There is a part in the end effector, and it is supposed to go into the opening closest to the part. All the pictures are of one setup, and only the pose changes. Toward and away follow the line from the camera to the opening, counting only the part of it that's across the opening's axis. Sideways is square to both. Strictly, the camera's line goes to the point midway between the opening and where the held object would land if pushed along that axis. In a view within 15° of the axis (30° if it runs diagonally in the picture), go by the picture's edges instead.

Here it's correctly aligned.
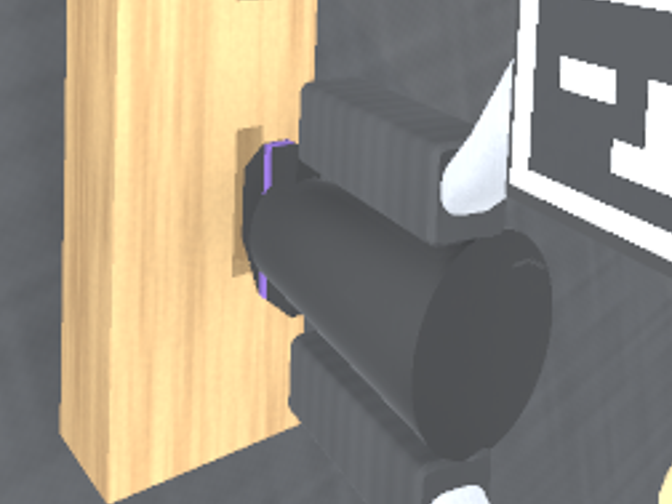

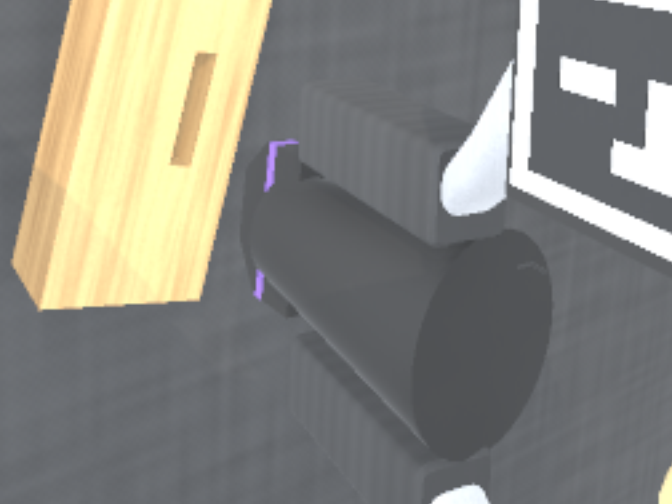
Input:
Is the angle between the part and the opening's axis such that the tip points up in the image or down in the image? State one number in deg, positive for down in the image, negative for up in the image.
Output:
+5.5
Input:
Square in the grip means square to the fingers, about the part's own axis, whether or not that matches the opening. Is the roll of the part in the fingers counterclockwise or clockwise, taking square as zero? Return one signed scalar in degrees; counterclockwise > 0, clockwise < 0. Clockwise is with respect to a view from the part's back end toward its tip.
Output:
-4.6
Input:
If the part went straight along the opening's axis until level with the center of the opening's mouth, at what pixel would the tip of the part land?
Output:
(146, 120)

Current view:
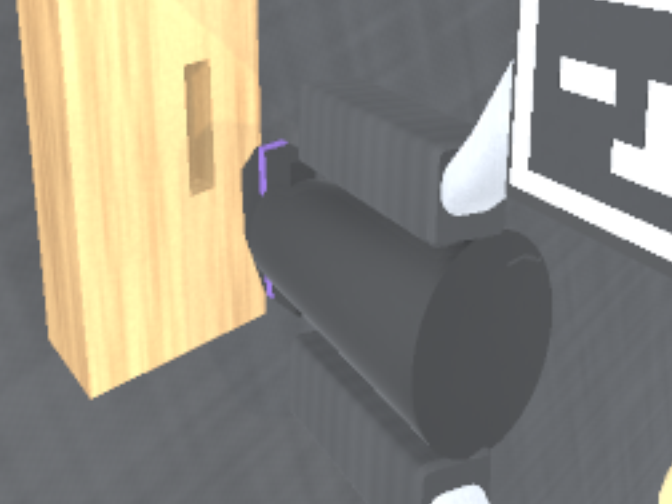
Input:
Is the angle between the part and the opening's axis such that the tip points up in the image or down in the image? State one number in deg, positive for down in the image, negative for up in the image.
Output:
+3.2
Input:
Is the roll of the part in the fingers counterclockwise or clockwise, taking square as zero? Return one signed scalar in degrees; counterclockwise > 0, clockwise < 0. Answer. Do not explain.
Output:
+6.5
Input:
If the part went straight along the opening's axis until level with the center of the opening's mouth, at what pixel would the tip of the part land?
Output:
(202, 169)

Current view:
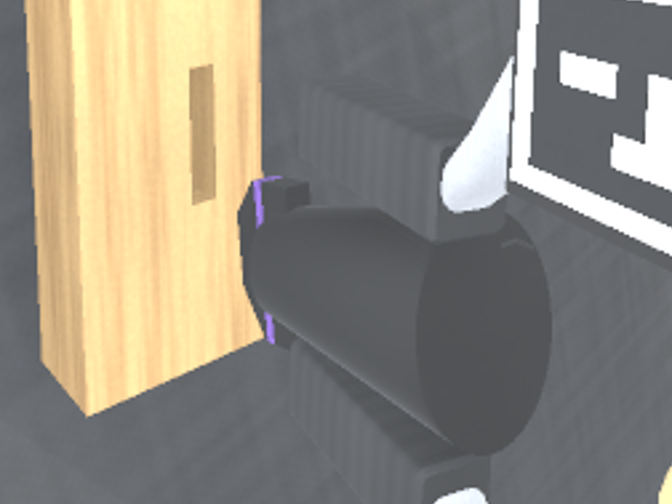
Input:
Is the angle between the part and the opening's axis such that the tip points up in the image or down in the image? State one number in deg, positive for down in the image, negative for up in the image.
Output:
+9.1
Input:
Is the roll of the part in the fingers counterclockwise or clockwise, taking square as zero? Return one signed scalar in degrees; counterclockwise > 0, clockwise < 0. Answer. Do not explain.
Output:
0.0
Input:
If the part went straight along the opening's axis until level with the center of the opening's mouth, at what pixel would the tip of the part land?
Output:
(198, 218)

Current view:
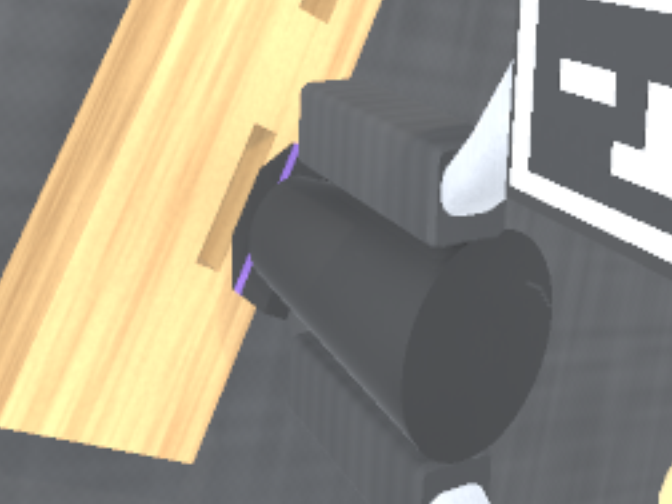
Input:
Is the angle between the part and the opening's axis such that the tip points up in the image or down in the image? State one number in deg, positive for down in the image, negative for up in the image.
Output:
0.0
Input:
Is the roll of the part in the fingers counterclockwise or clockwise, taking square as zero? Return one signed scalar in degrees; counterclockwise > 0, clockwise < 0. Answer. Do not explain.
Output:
-27.2
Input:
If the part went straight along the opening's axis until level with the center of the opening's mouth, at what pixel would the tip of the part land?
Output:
(237, 196)

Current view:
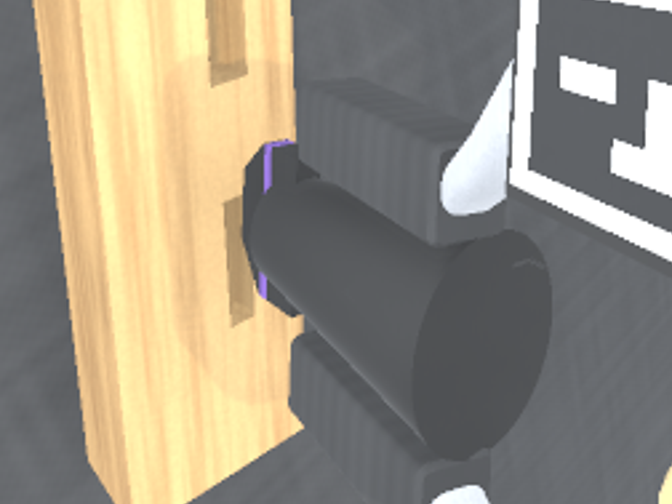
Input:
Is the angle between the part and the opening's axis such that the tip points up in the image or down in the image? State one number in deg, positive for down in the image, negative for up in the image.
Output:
+3.6
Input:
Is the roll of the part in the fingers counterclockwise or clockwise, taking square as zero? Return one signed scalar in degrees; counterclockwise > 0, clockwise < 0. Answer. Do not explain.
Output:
0.0
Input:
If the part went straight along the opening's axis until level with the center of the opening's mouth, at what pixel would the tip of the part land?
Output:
(235, 192)

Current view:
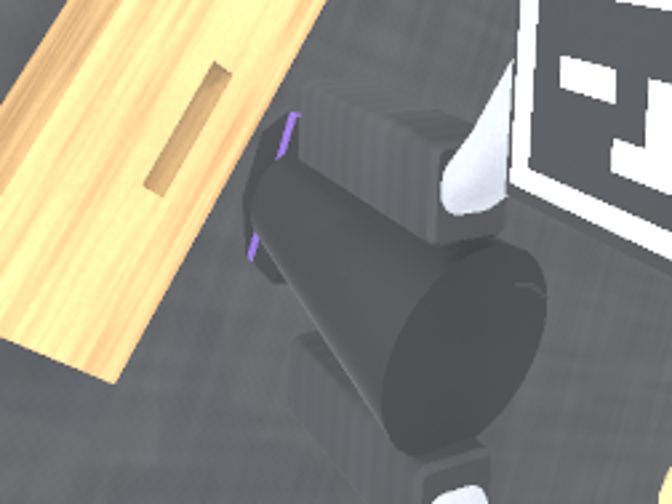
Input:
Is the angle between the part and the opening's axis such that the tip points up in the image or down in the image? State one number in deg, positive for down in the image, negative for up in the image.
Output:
-9.6
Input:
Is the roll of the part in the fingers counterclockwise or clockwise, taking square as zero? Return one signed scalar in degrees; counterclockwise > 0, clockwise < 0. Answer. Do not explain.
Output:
-11.5
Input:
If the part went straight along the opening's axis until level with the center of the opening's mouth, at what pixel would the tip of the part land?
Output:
(209, 140)

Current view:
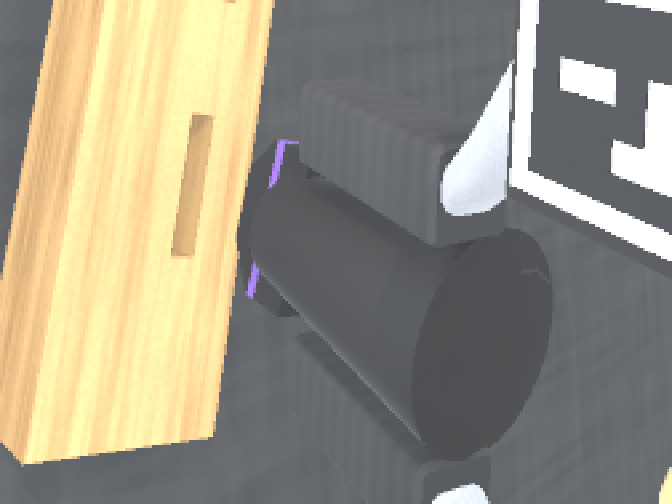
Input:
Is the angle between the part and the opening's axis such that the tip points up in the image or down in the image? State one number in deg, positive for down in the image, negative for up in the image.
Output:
-9.1
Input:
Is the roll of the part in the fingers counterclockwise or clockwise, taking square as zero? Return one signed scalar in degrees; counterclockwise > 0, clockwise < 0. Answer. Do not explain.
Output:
-12.5
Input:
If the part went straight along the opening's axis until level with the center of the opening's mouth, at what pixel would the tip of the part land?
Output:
(193, 184)
